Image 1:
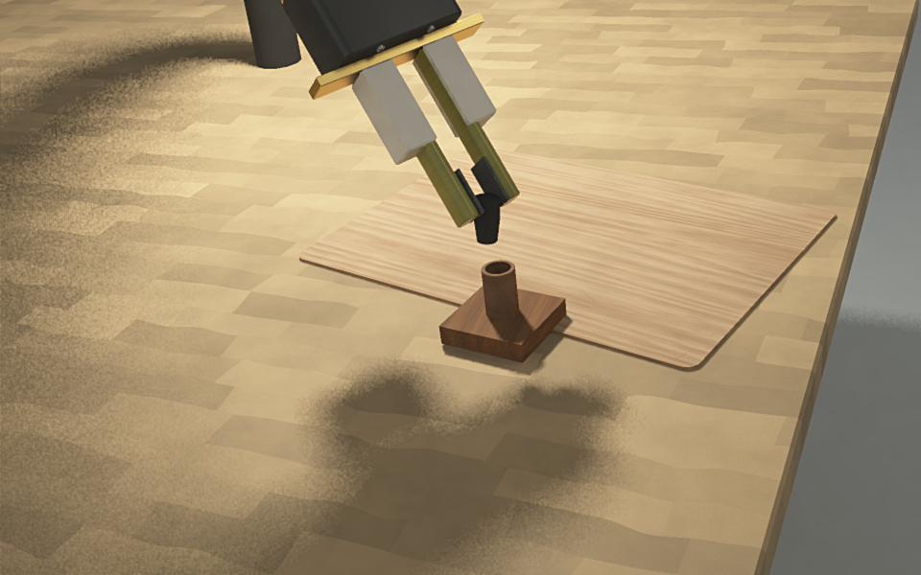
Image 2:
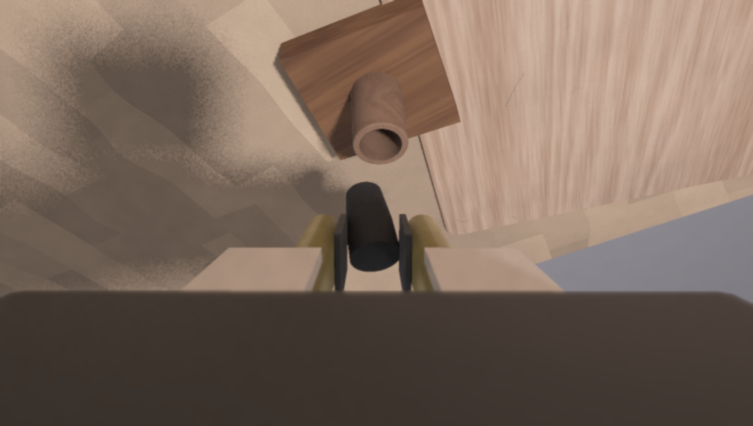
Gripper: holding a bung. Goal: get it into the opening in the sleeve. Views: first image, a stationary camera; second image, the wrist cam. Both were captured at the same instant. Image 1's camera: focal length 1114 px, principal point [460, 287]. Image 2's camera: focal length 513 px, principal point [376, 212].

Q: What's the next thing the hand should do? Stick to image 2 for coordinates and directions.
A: Tilt the bung's back end 6° left, pivoting on its tip. Shift the bung 7 mm right and 2 mm towards the camera. Then push it straight in.

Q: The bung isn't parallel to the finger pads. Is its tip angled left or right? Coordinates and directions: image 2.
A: left

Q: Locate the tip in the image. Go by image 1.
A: [487, 240]

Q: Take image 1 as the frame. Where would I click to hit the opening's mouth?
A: [497, 267]

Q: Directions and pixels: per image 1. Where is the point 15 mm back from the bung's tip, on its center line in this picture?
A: [486, 215]

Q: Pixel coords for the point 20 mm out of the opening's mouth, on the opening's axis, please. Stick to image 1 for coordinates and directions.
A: [494, 236]

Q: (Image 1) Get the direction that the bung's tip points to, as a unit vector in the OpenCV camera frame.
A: [0.03, 0.90, 0.44]

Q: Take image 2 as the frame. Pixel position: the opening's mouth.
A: [380, 145]

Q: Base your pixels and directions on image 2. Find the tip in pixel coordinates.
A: [363, 193]

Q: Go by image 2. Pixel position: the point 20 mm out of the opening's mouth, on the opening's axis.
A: [384, 186]

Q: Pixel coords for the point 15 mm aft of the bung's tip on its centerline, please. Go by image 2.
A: [370, 229]

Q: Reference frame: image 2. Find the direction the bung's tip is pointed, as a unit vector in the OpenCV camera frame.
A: [-0.15, -0.76, 0.63]

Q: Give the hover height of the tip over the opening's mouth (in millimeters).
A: 21

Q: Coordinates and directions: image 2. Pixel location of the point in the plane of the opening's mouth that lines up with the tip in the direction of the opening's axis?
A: [361, 150]

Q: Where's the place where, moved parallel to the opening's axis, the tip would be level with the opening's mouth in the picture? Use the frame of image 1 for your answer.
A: [490, 273]

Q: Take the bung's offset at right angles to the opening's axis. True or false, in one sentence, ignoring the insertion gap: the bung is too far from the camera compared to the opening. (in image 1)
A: False, it is not too far from the camera.

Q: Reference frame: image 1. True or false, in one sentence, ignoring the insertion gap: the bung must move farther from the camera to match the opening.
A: True, it must move farther from the camera.
